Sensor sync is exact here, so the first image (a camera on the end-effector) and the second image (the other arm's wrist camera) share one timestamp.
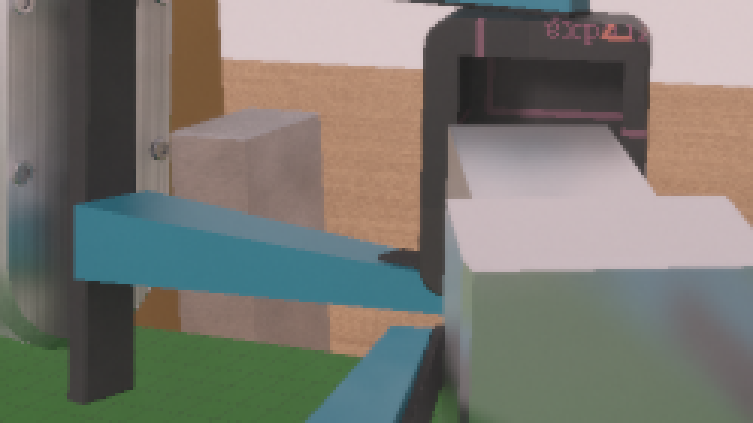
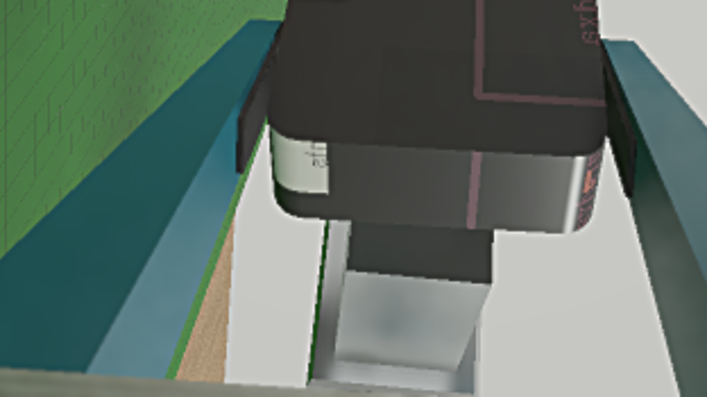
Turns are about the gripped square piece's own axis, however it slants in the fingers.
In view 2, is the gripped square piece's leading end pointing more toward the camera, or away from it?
toward
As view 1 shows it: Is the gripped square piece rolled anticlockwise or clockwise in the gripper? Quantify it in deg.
0 degrees
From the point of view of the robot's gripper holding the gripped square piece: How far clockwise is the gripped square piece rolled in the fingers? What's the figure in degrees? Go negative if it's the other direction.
0
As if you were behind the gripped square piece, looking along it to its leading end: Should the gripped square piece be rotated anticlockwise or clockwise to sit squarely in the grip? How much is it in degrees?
0 degrees
